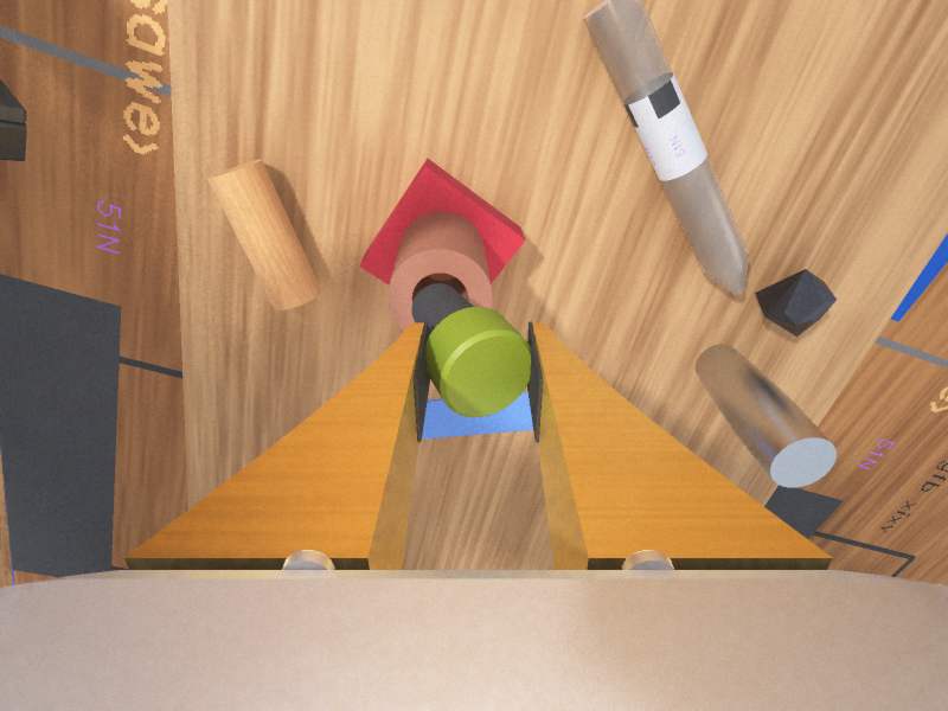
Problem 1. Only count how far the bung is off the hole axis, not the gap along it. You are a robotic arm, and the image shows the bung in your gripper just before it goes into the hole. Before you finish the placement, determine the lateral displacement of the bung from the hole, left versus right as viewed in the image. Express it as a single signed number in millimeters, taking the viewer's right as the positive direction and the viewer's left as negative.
-1.1 mm
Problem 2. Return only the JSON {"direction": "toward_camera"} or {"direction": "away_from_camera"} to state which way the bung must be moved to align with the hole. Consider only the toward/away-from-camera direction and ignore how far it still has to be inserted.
{"direction": "away_from_camera"}
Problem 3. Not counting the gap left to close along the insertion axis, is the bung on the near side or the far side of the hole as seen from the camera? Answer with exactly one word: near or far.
near
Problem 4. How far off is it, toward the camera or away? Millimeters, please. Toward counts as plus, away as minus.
+1.9 mm
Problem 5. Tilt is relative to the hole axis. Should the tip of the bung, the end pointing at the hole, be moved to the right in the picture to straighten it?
Yes
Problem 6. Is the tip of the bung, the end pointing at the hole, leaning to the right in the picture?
No
